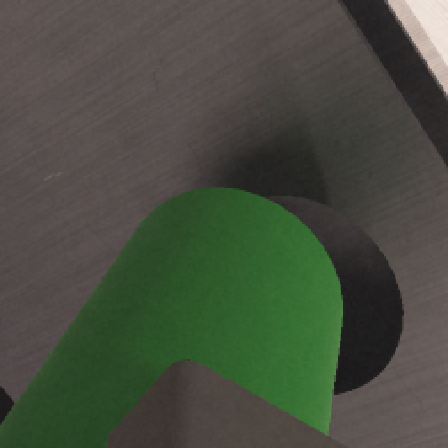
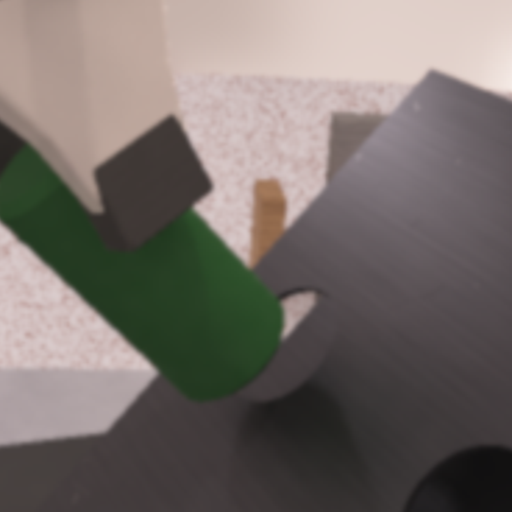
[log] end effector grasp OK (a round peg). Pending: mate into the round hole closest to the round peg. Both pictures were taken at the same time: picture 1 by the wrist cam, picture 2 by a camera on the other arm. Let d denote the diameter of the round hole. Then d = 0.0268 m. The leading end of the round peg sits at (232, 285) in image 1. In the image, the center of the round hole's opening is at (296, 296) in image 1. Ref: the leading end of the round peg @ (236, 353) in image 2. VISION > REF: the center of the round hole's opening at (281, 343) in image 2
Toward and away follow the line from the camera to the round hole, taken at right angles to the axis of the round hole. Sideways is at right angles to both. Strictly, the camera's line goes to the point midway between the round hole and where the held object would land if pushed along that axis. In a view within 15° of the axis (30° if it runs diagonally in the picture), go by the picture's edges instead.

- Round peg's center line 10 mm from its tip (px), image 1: (211, 340)
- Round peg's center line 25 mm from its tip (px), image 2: (155, 271)
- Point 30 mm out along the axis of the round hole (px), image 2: (187, 258)
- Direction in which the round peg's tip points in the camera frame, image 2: [0.63, 0.58, 0.51]
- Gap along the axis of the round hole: 8.2 mm
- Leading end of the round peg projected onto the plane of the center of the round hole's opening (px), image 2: (261, 374)
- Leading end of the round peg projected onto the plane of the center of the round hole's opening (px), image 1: (254, 250)

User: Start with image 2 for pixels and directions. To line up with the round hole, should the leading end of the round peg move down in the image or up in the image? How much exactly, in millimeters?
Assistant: 7.4 mm up

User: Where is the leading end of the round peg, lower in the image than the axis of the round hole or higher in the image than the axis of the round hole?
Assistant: Lower

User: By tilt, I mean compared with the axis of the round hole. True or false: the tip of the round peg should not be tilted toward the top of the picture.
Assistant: False

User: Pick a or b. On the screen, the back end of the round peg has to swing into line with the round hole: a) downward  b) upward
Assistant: a

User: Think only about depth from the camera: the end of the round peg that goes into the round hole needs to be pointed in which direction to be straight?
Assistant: Away from the camera

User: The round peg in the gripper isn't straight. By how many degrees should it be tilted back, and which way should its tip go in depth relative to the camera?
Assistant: 5.6°, tip away from the camera

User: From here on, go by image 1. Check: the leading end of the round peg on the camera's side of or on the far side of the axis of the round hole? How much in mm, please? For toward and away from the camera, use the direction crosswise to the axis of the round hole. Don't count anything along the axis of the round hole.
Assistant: 2.3 mm to the camera's side

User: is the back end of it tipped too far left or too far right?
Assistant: right

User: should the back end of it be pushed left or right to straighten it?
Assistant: left
